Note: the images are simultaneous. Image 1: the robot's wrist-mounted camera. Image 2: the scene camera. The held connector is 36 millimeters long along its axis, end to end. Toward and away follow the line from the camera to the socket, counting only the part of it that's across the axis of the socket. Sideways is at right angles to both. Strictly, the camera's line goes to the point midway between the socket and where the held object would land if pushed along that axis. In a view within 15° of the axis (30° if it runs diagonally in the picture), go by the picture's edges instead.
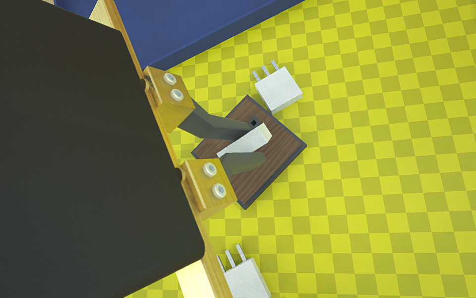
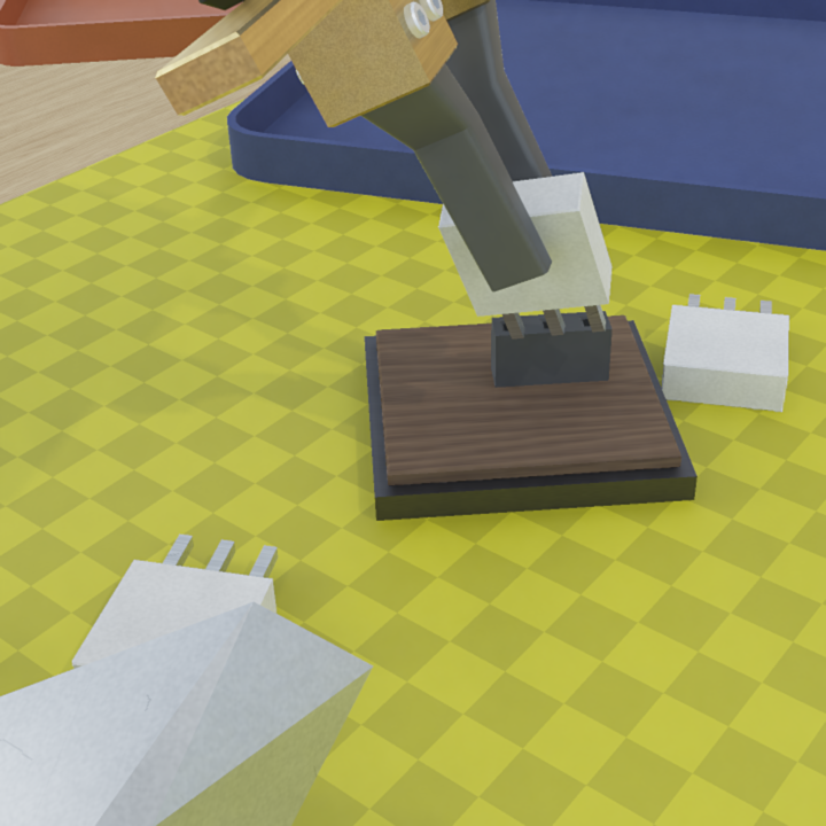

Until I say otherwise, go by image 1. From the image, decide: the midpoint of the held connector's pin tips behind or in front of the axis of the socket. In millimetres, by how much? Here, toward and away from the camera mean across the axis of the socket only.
in front, 7.6 mm
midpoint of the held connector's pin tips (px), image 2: (558, 330)
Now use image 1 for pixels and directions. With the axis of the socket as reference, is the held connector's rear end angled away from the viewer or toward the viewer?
toward
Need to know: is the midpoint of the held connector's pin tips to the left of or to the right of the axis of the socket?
right
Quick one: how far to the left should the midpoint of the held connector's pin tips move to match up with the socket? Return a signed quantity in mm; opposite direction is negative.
+2.2
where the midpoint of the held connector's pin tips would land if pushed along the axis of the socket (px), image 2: (557, 343)
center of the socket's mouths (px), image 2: (551, 323)
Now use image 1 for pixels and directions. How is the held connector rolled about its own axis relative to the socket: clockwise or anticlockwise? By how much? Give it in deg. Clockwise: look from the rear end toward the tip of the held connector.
clockwise, 15.9 degrees
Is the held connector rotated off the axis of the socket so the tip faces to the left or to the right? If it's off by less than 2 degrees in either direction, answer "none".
right
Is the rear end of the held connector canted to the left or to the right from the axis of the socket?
left
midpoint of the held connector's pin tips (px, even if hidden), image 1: (253, 137)
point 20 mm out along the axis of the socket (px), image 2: (554, 233)
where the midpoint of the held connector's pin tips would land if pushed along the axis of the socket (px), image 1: (253, 139)
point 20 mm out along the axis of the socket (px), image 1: (238, 121)
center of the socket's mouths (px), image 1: (245, 131)
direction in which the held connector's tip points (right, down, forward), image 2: [0.32, 0.58, 0.75]
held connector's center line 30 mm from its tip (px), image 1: (243, 146)
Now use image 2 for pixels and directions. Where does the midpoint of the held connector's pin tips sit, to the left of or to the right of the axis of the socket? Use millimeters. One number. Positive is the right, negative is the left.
+1.5
